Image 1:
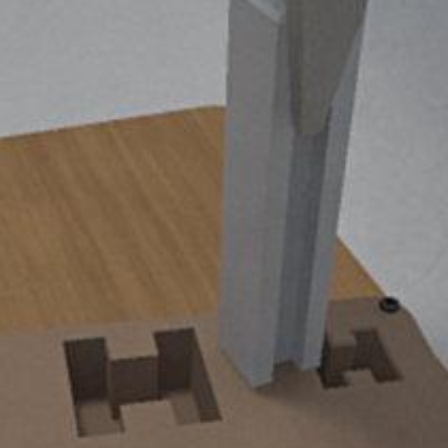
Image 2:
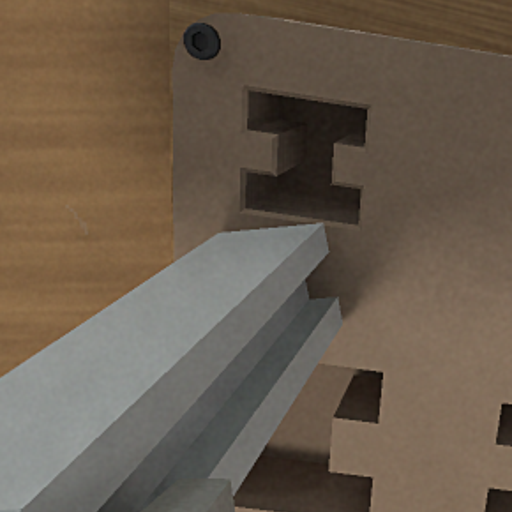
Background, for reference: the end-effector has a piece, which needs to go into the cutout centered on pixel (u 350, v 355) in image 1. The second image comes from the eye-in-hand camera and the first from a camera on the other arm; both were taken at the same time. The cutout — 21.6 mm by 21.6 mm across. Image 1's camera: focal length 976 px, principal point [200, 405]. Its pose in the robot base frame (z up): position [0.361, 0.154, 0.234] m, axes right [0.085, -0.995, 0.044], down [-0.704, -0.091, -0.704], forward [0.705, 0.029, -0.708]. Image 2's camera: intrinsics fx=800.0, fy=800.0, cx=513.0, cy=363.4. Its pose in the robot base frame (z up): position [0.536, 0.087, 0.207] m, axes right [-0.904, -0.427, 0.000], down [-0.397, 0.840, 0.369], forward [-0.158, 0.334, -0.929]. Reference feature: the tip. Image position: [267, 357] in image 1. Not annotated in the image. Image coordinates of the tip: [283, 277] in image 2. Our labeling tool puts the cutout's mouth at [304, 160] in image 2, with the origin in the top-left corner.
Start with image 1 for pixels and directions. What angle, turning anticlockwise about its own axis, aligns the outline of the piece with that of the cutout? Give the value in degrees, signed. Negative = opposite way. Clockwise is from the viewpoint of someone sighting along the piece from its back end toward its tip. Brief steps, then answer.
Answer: Across its tip, its midline runs from [238, 366] to [296, 347]
Matched to the cutout, that would run from [235, 361] to [299, 352]
So it's rolled about 14° anticlockwise
So: -14
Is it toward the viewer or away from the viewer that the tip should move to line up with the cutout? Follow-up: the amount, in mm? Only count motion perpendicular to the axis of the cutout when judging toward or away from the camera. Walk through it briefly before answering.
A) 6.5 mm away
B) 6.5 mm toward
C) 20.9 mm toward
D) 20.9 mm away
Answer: Image 1: tip at [267, 357], cutout at [350, 355]
Image 2: tip at [283, 277], cutout at [304, 160]
Let g be the gap along the axis, d the offset away from image 1's camera, and s the offset to the right in image 1
s ≈ -22.1 mm
In image 1 it looks -4.6 mm out along the axis: 0.75 g + 0.66 d + 0.04 s = -4.6
In image 2 it looks 17.2 mm across the axis (down is positive): -0.85 d - 0.53 s = 17.2
Solving: g = 0.7 mm, d = -6.5 mm
So: A
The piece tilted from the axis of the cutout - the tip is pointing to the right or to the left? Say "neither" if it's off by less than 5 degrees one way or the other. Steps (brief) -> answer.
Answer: Tip at [267, 357]
50 mm back along its center line: [280, 198]
If it were straight, that would be at [287, 200]
The difference has a component of 7.0 px to the left
At about 4.24 px/mm, that's 7.0 / 4.24 = 1.7 mm
Its back end leans asin(1.7 / 50) = 2° that way, so its tip points to the right
So: neither
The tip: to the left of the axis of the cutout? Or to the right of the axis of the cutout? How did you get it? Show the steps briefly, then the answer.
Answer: Tip at [267, 357], cutout at [350, 355]
Gap along the axis ≈ 0.5 mm
Pushed straight in, it lands at [267, 358]
Its miss has a component of 81.4 px to the left
Scale that way ≈ 3.68 px/mm
Offset = 81.4 / 3.68 = 22.1 mm
So: left
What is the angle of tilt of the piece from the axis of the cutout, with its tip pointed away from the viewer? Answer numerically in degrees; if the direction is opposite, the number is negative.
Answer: 0
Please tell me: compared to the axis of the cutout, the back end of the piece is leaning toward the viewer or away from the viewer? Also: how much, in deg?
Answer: 0 degrees
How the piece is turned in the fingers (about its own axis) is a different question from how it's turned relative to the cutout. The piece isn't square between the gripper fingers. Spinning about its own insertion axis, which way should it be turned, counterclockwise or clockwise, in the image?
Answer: clockwise
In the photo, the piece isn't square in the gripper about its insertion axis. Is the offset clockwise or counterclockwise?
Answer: Counterclockwise
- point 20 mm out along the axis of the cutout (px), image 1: [362, 298]
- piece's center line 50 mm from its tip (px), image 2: [179, 383]
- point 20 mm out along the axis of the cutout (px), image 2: [274, 176]
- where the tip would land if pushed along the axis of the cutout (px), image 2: [284, 276]
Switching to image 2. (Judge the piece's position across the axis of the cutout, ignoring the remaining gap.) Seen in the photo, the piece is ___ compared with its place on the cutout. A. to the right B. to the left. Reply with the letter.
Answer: B
